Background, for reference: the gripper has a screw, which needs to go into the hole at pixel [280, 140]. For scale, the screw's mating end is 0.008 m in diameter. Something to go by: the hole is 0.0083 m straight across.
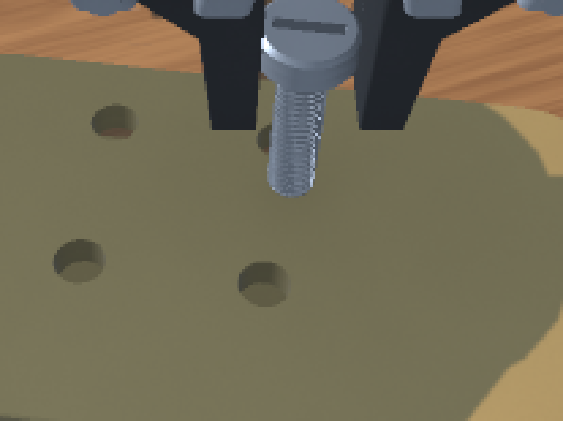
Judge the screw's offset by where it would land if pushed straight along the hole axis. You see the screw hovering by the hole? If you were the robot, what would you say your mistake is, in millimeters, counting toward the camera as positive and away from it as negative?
+10 mm
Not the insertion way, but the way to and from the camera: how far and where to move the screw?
10 mm farther from the camera
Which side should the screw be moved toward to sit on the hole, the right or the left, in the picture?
left
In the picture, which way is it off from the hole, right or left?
right
